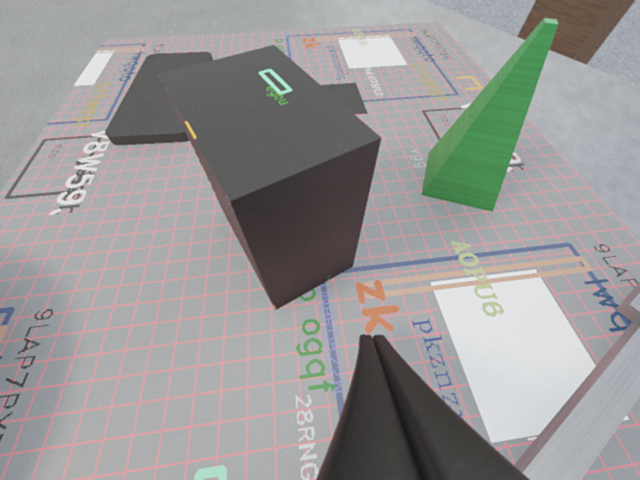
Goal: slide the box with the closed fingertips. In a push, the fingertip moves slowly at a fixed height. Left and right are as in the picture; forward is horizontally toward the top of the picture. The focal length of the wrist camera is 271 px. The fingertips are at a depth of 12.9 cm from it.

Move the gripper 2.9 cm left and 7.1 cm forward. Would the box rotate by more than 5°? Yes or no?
Yes

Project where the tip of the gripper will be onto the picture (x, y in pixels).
(312, 227)
